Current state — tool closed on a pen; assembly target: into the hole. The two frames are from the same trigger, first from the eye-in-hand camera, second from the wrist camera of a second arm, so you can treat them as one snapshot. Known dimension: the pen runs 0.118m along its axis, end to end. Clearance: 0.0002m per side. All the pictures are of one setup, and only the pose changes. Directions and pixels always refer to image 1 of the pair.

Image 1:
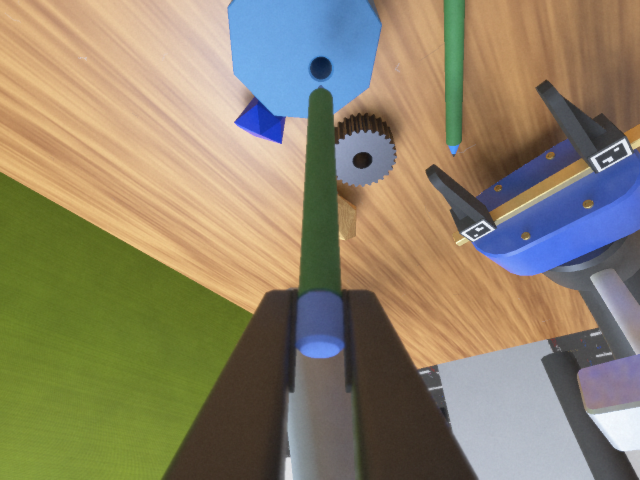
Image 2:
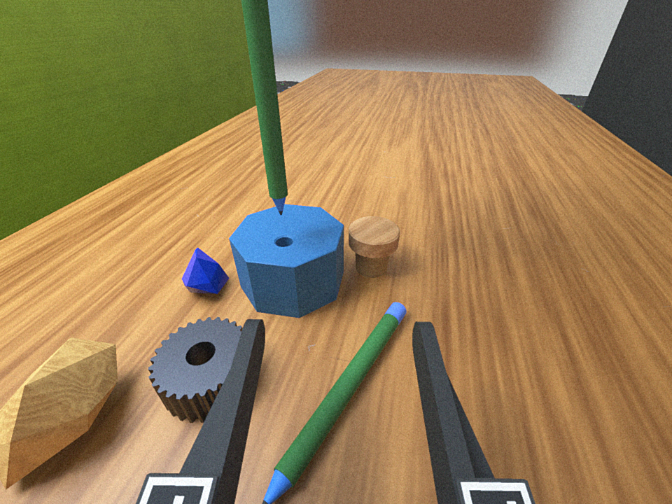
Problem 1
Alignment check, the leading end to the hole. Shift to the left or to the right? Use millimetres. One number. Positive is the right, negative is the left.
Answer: +0.1
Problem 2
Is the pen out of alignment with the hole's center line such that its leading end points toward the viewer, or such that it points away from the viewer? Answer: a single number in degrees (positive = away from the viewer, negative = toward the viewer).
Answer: 0.0
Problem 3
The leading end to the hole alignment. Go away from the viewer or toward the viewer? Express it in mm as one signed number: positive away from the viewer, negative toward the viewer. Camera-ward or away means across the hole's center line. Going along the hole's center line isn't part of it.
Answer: +0.1
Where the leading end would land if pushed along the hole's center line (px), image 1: (320, 68)

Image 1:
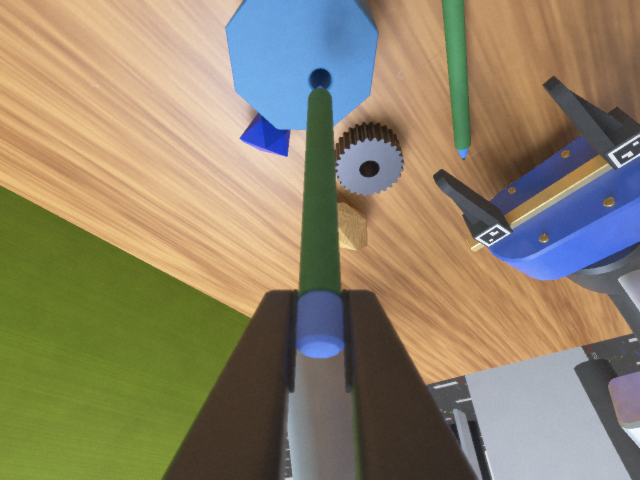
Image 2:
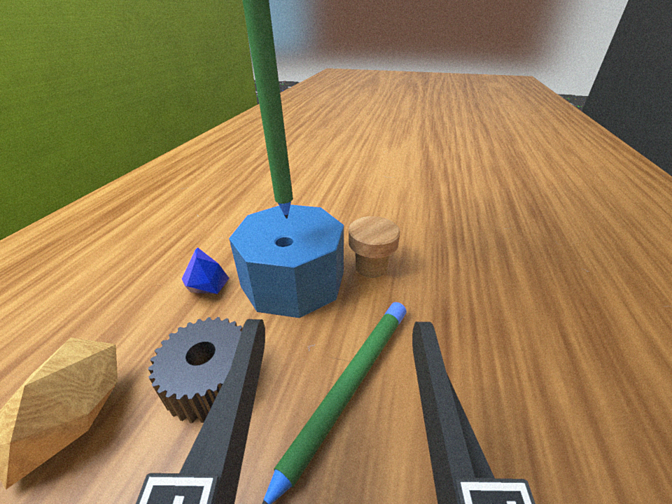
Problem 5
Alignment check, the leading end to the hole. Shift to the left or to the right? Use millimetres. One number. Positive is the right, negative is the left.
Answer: +0.2
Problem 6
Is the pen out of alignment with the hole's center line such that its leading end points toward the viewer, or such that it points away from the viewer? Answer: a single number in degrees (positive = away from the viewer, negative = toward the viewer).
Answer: -1.9
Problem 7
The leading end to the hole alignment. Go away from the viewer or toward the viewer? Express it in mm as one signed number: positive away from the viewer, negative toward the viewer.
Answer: +3.3
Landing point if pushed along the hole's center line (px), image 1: (320, 73)

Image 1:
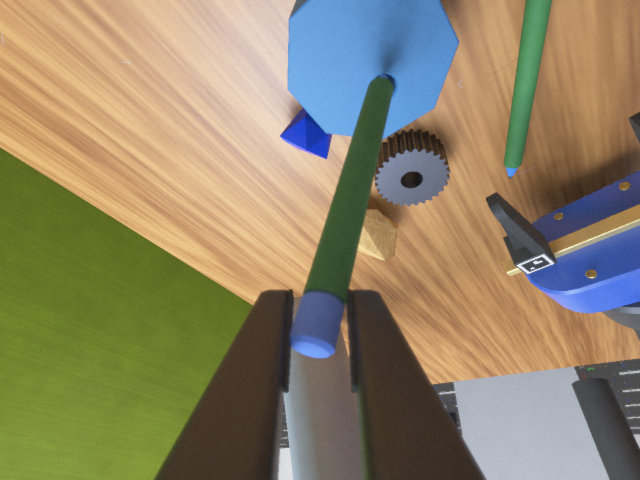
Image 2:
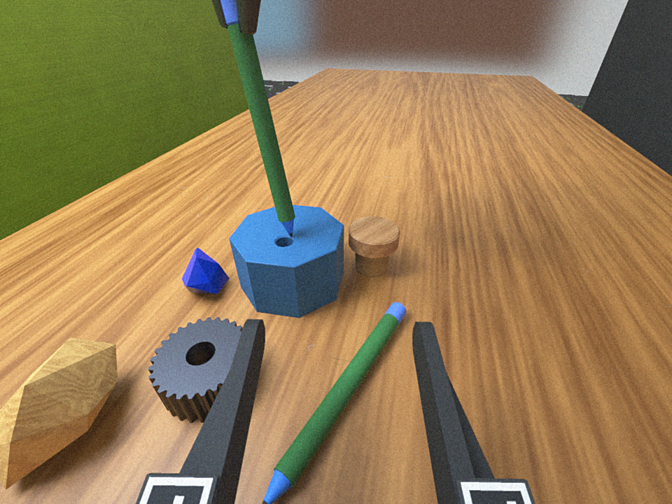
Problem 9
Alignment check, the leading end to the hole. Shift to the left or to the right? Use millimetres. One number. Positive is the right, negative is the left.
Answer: -0.8
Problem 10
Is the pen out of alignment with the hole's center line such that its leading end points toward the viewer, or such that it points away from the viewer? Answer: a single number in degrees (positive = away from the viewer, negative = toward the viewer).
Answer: -0.1
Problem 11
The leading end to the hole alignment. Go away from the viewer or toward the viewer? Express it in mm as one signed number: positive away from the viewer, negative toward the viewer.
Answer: +5.4
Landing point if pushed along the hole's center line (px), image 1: (384, 74)

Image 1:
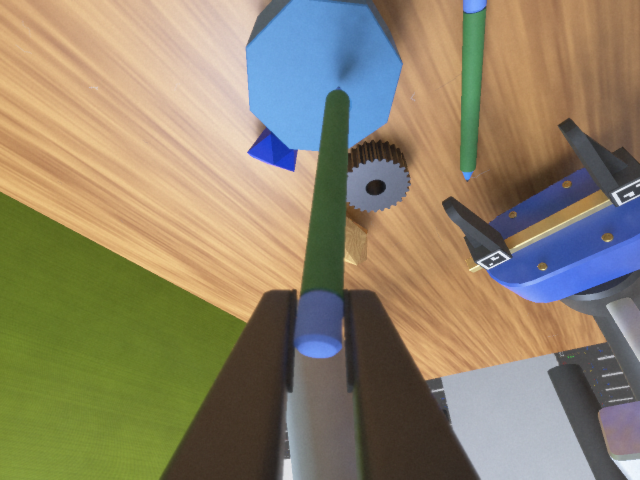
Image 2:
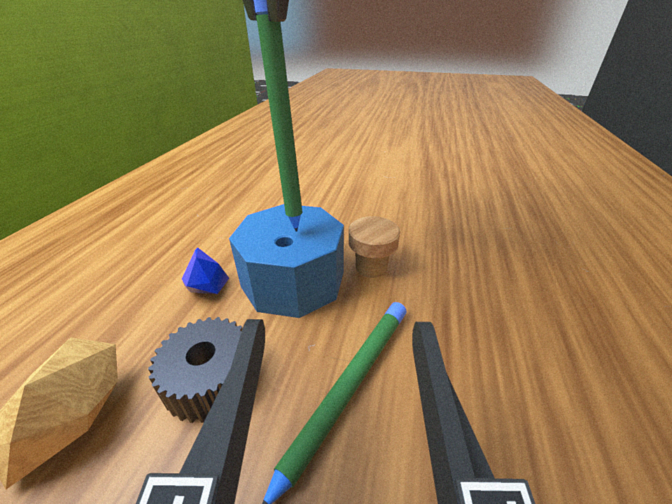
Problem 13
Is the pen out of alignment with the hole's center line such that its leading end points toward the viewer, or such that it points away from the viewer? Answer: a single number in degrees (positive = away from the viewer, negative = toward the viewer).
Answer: +0.8
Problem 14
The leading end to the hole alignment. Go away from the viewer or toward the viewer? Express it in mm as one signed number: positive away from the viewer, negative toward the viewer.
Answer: +9.3
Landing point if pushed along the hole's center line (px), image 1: (338, 85)
